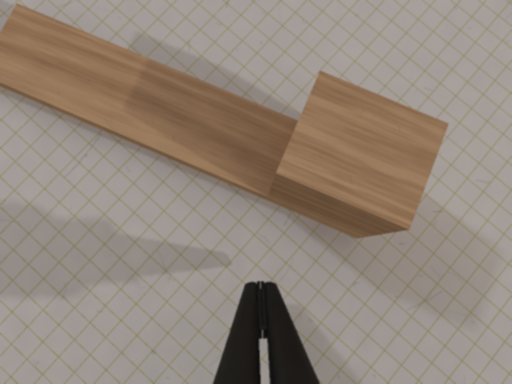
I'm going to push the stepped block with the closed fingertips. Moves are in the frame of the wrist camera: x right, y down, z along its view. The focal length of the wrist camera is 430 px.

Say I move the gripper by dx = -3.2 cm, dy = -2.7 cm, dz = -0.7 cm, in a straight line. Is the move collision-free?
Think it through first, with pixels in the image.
Path of the gripper's tip: (260, 285) to (162, 209)
Height above the table: 1.4 cm to 2.4 cm
Nothing is in the way.
Answer: Yes

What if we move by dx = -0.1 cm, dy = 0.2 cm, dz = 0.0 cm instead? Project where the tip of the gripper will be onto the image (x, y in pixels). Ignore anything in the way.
(258, 291)

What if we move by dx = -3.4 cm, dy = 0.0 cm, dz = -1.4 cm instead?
(153, 295)

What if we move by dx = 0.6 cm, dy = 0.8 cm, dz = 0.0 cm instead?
(278, 308)

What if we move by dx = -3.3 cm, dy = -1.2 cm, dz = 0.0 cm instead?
(165, 252)

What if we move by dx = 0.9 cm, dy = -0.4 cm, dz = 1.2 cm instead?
(283, 268)
